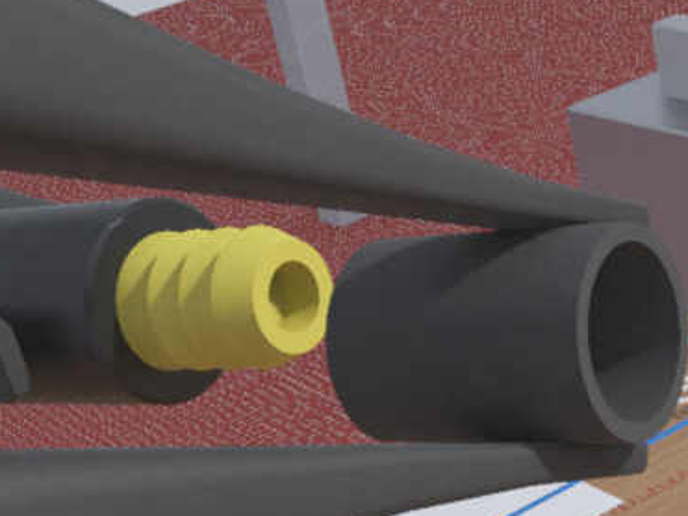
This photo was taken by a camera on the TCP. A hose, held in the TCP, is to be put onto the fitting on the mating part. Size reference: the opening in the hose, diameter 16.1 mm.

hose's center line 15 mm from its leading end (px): (520, 336)
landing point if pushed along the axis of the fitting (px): (219, 343)
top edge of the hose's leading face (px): (385, 238)
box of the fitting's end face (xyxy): [253, 239, 333, 353]
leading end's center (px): (389, 340)
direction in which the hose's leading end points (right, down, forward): [-0.86, 0.02, 0.51]
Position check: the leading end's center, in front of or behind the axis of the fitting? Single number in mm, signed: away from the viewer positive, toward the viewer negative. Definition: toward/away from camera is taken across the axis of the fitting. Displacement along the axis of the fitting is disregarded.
-11.1
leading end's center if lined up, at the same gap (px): (461, 290)
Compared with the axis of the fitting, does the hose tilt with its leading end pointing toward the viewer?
yes
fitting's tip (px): (294, 296)
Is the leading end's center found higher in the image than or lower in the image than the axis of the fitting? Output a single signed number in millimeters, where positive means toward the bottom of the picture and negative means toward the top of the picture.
+4.7
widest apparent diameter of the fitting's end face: 114 px
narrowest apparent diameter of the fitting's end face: 80 px
